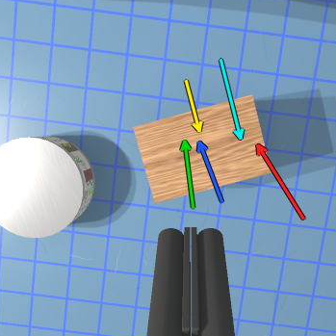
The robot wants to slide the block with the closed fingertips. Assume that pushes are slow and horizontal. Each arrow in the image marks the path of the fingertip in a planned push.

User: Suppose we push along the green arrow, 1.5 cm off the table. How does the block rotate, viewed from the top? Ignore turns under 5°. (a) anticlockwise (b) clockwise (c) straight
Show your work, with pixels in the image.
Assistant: The push goes from [193, 207] to [184, 141].
In the image, it goes mostly up.
The center of mass is at [201, 147].
The push's line passes left of the center of mass.
Pushing up, left of the center of mass, turns it clockwise.
Answer: b
